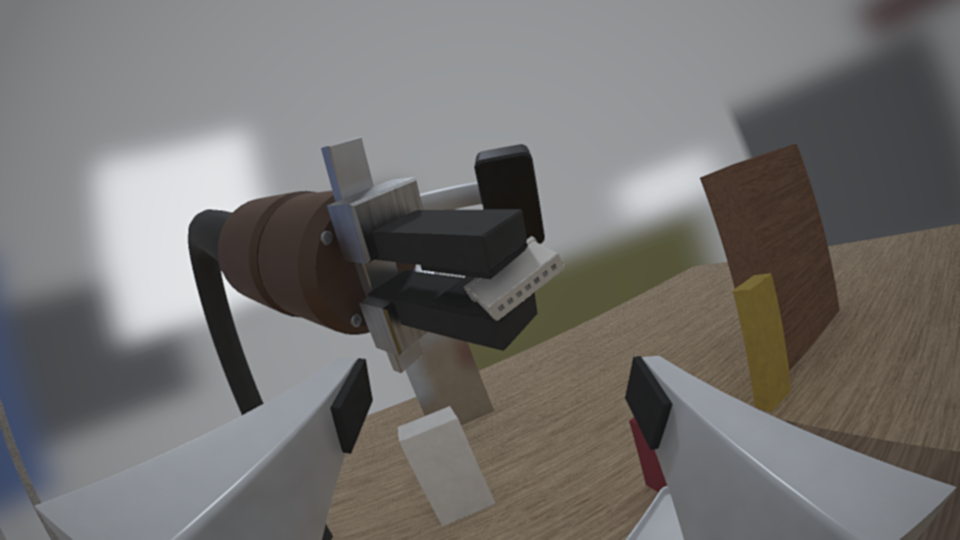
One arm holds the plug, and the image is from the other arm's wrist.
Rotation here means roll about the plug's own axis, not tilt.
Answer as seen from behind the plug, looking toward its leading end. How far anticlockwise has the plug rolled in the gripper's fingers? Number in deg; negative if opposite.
-19

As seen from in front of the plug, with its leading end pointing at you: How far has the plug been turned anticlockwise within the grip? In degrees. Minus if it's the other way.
19

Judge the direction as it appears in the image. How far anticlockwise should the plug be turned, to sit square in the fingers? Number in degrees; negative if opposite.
-19

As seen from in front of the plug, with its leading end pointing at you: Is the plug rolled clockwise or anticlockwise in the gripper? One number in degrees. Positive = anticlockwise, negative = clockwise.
19
